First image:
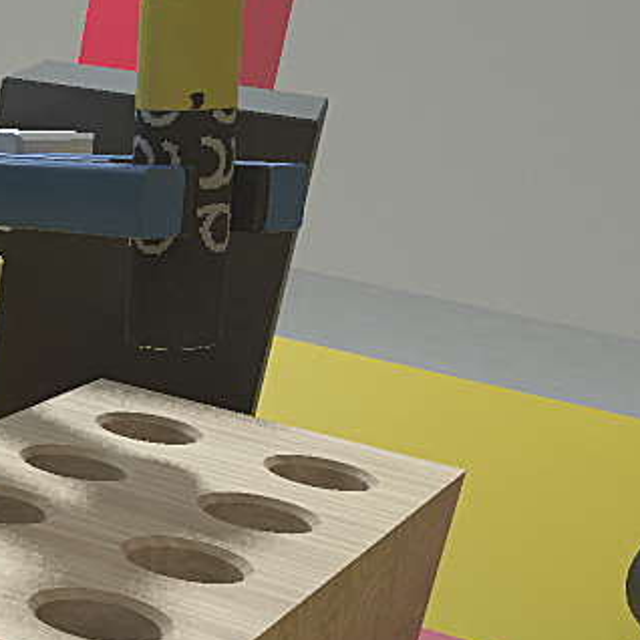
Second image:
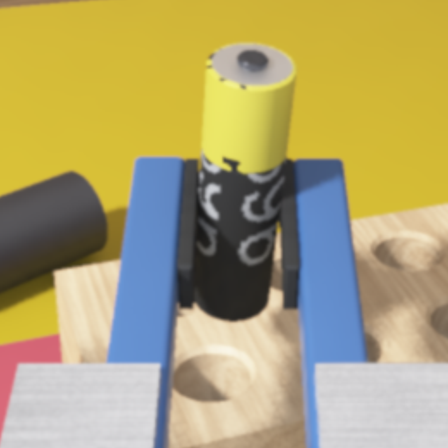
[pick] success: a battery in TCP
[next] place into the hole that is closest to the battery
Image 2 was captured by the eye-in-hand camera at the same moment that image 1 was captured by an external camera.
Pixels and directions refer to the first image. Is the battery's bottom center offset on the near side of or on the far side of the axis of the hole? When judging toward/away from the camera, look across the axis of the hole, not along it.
near side

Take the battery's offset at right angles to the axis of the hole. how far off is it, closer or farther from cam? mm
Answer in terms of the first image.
closer, 5.1 mm

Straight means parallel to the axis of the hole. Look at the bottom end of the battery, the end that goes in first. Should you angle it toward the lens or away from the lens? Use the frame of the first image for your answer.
away

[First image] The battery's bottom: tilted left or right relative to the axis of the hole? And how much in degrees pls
right, 9°

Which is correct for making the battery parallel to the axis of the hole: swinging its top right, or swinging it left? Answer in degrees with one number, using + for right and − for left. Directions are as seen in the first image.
+9
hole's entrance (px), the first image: (149, 427)
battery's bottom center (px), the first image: (173, 341)
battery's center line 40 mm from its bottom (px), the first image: (188, 62)
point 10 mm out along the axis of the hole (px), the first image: (162, 365)
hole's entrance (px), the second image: (212, 372)
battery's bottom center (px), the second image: (231, 296)
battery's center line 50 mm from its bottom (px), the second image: (252, 64)
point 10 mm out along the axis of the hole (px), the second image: (211, 330)
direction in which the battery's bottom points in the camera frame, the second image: [-0.10, 0.80, 0.59]
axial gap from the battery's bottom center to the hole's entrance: 15.0 mm
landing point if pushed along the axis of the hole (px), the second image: (230, 360)
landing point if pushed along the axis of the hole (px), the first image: (152, 437)

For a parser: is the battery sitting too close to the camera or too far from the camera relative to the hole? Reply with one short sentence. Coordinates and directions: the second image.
It is too far from the camera.

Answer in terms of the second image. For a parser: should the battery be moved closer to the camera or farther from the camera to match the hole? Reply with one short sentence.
It should be moved closer to the camera.

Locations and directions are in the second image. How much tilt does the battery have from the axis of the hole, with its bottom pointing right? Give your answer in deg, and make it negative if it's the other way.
-4
